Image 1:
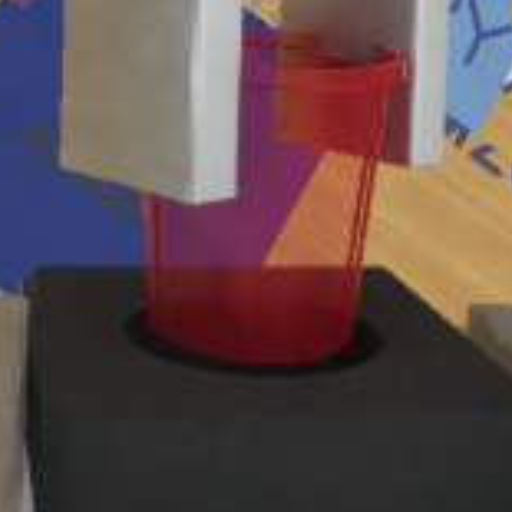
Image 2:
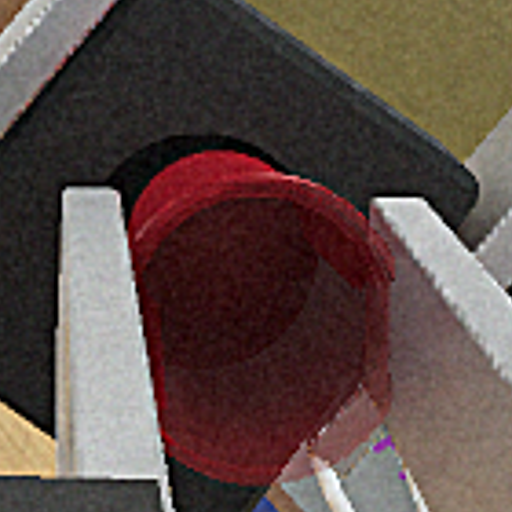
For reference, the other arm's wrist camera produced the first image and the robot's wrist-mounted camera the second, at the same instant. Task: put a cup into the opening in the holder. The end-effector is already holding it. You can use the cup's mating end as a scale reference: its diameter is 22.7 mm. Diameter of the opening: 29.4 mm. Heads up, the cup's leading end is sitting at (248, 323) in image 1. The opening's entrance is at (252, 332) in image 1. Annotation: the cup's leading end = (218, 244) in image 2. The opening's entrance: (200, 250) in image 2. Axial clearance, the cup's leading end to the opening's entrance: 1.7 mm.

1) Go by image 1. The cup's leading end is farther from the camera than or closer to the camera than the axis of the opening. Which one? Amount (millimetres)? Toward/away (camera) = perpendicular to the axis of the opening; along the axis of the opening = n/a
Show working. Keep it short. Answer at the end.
Image 1: leading end at (248, 323), opening at (252, 332)
Image 2: leading end at (218, 244), opening at (200, 250)
Let g be the gap along the axis, d the offset away from image 1's camera, and s the offset to the right in image 1
s ≈ -0.4 mm
In image 1 it looks 0.9 mm out along the axis: 0.96 g + 0.3 d = 0.9
In image 2 it looks 2.4 mm across the axis (right is positive): -0.91 d - 0.42 s = 2.4
Solving: g = 1.7 mm, d = -2.5 mm
Answer: Closer, 2.5 mm
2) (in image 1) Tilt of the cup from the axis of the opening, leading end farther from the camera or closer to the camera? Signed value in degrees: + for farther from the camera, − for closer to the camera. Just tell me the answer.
+3
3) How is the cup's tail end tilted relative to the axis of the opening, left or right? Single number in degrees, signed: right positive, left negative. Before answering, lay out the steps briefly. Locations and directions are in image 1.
Leading end at (248, 323)
30 mm back along its center line: (263, 60)
If it were straight, that would be at (255, 58)
The difference has a component of 8.1 px right
At about 9.0 px/mm, that's 8.1 / 9.0 = 0.9 mm
Its tail end leans asin(0.9 / 30) = 2° that way, so its leading end points left
Answer: +2
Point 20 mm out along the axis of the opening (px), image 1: (256, 158)
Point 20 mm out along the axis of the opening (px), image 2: (218, 311)
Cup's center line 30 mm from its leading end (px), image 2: (257, 324)
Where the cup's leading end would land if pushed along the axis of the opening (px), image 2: (217, 239)
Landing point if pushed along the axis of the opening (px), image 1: (248, 338)
